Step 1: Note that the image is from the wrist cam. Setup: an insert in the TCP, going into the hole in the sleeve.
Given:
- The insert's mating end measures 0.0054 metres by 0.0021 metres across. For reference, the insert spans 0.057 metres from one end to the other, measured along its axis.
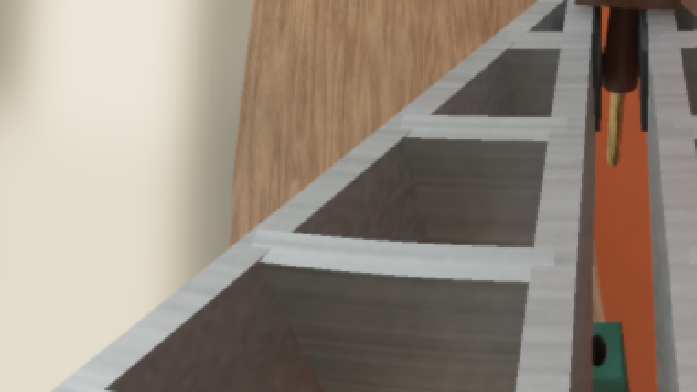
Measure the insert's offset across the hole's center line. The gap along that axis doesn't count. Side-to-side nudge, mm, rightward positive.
-6 mm
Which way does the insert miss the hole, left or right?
right
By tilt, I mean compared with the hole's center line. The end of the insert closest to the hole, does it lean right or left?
It leans left.
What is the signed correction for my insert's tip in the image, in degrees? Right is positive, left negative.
7°
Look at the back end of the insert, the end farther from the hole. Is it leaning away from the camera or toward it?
Away
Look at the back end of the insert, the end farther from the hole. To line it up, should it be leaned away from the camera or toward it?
Toward it
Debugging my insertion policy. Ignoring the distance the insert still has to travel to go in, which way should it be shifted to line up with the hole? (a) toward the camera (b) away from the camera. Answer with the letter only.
a
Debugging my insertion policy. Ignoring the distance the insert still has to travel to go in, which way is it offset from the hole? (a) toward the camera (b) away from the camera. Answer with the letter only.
b
